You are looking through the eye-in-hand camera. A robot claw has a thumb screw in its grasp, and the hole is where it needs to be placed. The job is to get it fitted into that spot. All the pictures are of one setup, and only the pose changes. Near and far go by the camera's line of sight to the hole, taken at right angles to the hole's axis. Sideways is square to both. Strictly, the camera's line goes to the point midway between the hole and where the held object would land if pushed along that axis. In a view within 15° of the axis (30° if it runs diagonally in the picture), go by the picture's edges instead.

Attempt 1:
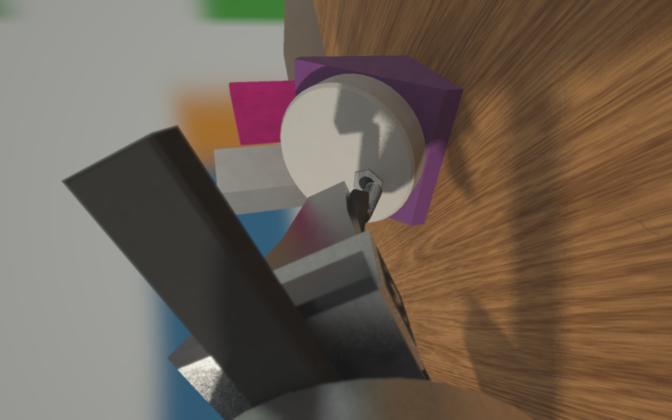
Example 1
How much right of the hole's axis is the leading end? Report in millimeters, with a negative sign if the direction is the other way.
+5
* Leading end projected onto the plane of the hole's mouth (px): (380, 181)
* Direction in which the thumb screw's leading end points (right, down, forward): [0.32, -0.50, 0.80]
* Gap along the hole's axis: 10 mm

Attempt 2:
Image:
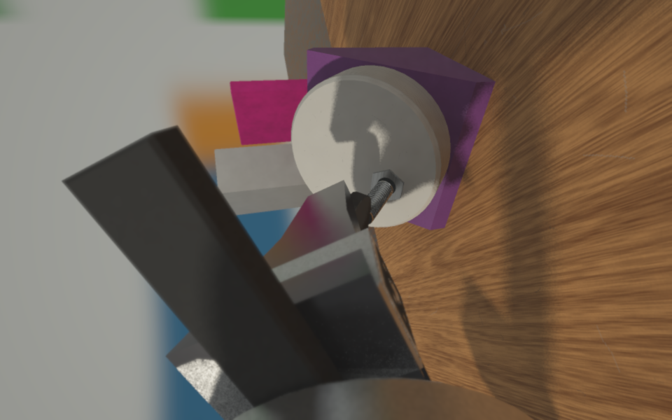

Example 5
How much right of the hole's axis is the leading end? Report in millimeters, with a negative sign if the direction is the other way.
0
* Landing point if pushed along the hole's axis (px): (386, 186)
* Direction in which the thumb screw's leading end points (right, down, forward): [0.47, -0.54, 0.70]
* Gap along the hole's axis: 3 mm
